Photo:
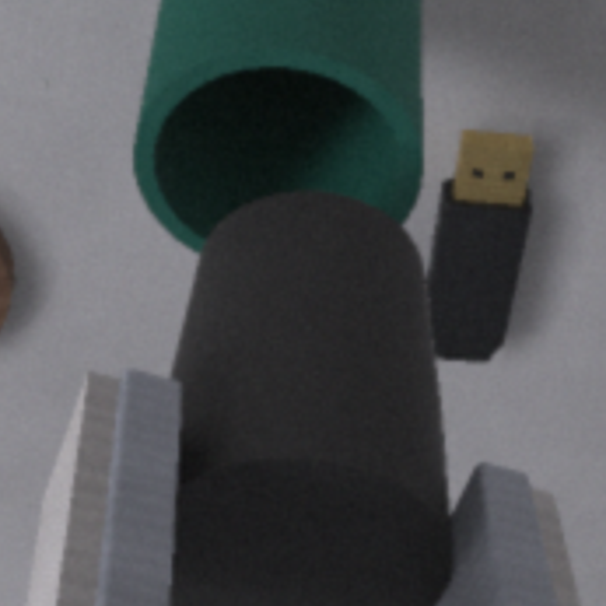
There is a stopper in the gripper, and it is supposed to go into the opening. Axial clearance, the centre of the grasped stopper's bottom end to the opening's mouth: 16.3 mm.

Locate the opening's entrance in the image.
[278, 168]
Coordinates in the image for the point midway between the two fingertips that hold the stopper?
[301, 493]
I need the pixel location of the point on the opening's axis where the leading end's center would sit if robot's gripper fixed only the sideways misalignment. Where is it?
[271, 258]
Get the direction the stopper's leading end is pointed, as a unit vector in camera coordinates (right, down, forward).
[0.00, -0.67, 0.74]
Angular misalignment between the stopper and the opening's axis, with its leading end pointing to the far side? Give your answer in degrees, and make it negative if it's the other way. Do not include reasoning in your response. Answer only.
0.0
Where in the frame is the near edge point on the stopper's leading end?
[318, 191]
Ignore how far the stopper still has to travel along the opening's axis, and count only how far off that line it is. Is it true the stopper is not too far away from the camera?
No
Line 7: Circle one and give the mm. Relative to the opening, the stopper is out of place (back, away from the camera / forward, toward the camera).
Back, away from the camera, 2.6 mm
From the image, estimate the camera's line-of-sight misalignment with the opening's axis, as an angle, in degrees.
39.0
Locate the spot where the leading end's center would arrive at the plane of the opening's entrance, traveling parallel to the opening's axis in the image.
[316, 188]
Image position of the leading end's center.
[311, 278]
